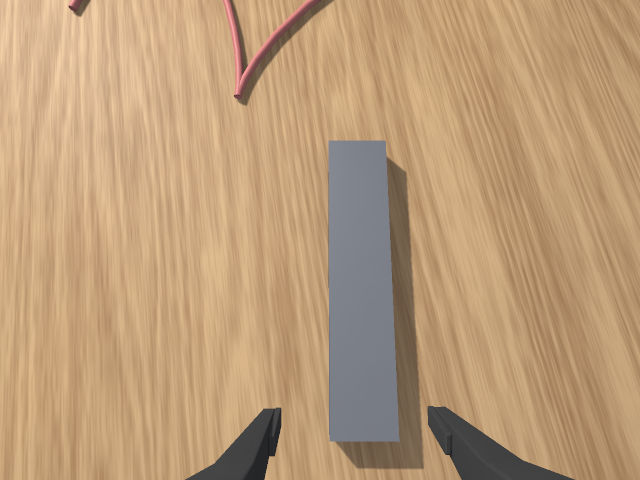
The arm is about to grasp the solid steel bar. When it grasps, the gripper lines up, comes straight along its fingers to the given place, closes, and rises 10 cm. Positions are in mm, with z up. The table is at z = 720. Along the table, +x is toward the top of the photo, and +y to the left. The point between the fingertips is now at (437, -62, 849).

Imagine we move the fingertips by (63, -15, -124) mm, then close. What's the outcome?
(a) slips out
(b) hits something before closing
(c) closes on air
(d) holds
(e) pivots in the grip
d

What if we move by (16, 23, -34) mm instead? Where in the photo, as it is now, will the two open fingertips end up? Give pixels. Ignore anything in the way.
(235, 360) and (348, 359)

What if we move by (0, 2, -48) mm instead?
(289, 396) and (395, 395)

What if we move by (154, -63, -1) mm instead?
(435, 30) and (547, 28)

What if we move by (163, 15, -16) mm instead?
(262, 40) and (363, 39)

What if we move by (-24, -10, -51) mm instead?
(314, 454) and (422, 453)

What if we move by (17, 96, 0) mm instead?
(3, 363) and (143, 362)
